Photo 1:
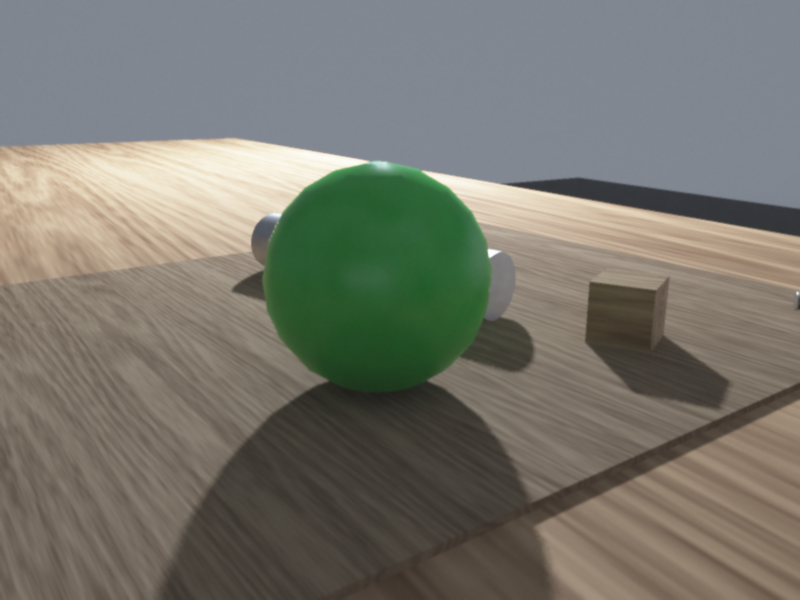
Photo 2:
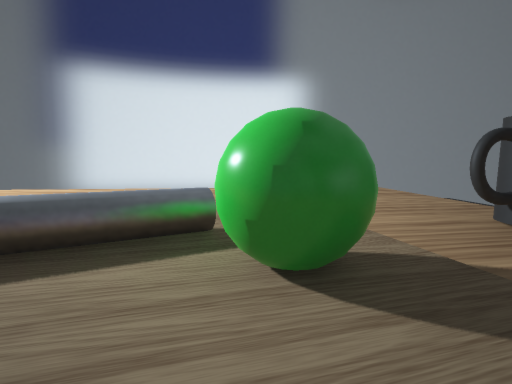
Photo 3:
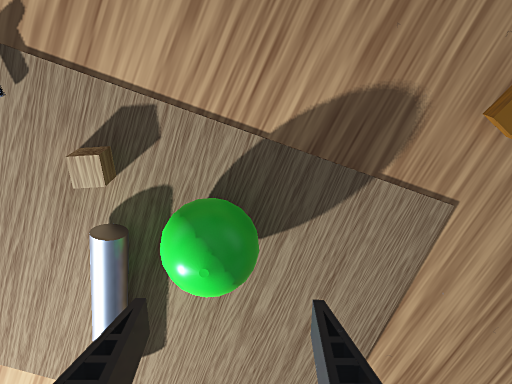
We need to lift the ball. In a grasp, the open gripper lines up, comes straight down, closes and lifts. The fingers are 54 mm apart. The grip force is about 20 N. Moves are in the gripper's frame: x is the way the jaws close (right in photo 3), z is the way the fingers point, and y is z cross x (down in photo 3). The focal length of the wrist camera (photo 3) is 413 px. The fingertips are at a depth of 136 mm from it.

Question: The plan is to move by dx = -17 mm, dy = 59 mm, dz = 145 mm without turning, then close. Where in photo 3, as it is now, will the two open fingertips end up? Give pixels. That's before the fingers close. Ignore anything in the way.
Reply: (184, 253) and (260, 253)

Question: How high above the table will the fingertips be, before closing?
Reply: 52 mm

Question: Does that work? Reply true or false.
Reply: false

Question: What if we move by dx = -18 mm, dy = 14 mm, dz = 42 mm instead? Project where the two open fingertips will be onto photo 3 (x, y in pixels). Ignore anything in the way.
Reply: (134, 279) and (257, 280)

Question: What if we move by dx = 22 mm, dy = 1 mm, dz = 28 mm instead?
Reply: (221, 271) and (358, 272)

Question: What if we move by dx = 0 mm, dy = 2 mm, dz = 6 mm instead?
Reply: (152, 310) and (309, 311)

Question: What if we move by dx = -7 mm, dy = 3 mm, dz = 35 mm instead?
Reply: (153, 268) and (284, 269)

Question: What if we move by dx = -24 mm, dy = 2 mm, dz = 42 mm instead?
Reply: (117, 256) and (244, 257)

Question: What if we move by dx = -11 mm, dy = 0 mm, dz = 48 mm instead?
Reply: (152, 245) and (274, 246)
